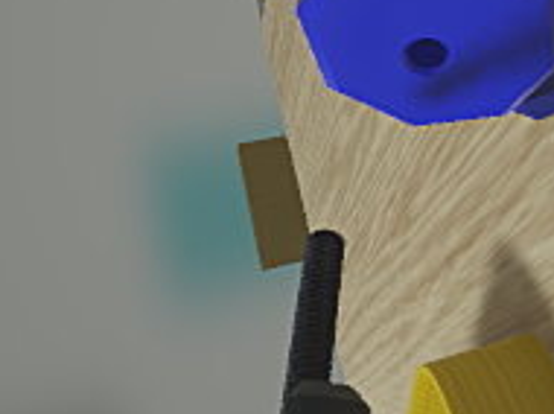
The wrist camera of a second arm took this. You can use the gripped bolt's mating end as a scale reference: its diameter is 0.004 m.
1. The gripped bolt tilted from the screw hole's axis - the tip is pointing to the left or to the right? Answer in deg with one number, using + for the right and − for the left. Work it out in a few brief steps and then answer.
Tip at x=326, y=240
10 mm back along its center line: x=314, y=332
If it were straight, that would be at x=312, y=333
The difference has a component of 1.2 px to the right
At about 11.15 px/mm, that's 1.2 / 11.15 = 0.1 mm
Its back end leans asin(0.1 / 10) = 1° that way, so its tip points to the left
Final answer: -1
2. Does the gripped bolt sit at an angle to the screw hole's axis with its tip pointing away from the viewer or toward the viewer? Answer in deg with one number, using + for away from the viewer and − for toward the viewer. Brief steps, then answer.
Tip at x=326, y=240
10 mm back along its center line: x=314, y=332
If it were straight, that would be at x=312, y=333
The difference has a component of 1.9 px toward the viewer
At about 5.32 px/mm, that's 1.9 / 5.32 = 0.4 mm
Its back end leans asin(0.4 / 10) = 2° that way, so its tip points away from the viewer
Final answer: 2
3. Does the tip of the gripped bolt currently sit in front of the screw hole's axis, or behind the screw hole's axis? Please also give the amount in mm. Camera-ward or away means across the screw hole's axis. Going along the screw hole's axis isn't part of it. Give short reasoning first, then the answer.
Tip at x=326, y=240, screw hole at x=427, y=57
Gap along the axis ≈ 13.5 mm
Pushed straight in, it lands at x=340, y=137
Its miss has a component of 88.0 px away from the viewer
Scale that way ≈ 6.49 px/mm
Offset = 88.0 / 6.49 = 13.6 mm
Final answer: behind, 13.6 mm
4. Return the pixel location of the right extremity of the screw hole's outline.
x=448, y=59
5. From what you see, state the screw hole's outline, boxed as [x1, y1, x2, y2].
[406, 41, 448, 72]
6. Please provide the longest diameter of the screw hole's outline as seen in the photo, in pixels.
42 px
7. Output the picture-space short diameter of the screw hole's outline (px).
30 px
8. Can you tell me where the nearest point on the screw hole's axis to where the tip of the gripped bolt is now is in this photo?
x=424, y=160
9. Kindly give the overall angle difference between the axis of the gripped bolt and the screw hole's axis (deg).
2 deg
